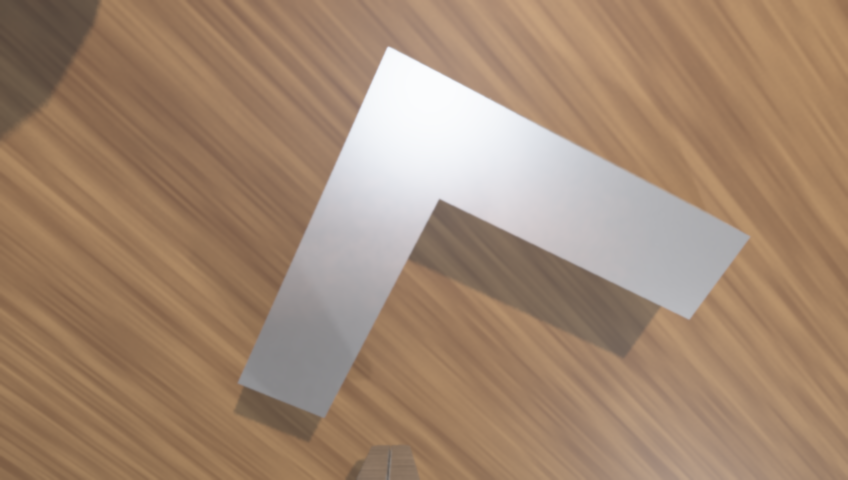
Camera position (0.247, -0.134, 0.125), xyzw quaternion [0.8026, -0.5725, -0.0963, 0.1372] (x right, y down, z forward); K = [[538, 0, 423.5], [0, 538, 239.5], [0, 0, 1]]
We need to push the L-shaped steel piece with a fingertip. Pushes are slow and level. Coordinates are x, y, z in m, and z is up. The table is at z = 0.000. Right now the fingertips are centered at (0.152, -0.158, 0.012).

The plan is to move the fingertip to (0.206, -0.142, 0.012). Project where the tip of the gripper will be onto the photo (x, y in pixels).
(396, 246)

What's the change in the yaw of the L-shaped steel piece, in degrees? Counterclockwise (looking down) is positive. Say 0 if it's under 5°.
-12

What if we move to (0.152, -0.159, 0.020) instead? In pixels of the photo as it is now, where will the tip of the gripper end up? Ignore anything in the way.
(392, 473)

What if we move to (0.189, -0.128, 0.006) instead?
(322, 282)

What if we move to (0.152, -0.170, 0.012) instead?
(436, 463)
